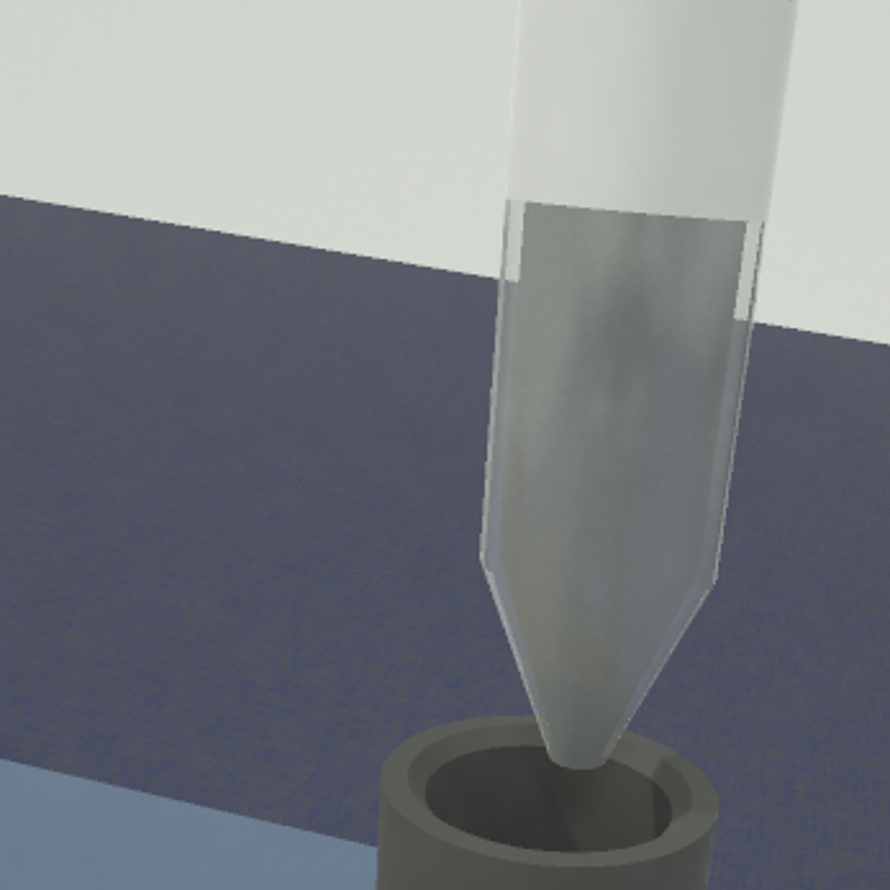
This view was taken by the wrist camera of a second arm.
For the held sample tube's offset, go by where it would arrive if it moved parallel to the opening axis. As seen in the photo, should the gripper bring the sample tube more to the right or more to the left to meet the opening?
It should bring it more to the left.
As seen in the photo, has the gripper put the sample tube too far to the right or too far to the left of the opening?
It has put it too far to the right.
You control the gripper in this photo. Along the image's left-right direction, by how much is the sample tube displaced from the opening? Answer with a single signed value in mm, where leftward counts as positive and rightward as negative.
-2.8 mm
